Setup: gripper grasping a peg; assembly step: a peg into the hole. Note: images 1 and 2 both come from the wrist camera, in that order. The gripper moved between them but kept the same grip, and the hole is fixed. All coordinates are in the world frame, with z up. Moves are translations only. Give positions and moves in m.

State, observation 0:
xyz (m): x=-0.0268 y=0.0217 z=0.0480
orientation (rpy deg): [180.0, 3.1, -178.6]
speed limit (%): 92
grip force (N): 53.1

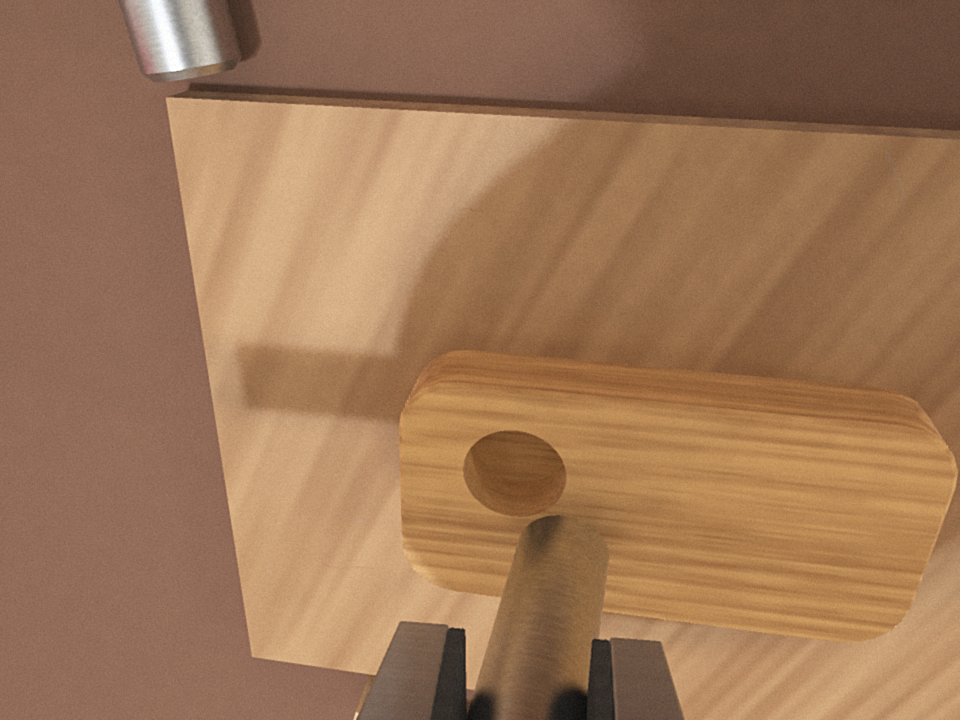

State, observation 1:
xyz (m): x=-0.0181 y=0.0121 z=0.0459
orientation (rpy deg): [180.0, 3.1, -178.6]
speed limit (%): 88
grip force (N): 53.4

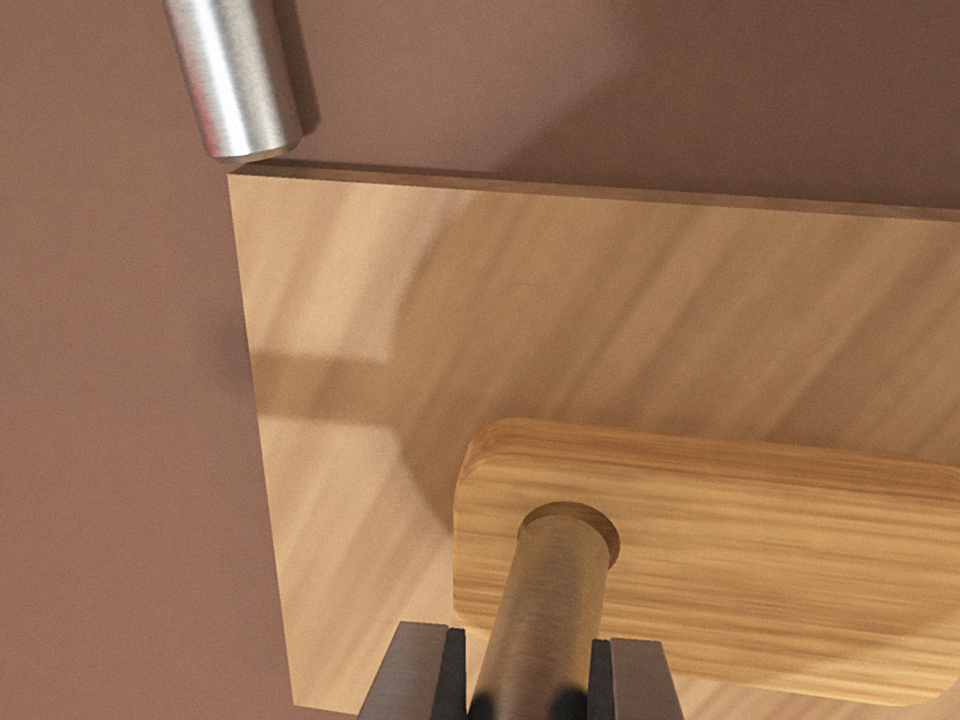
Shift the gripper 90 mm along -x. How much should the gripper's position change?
x=-0.0900 y=0.0000 z=0.0000
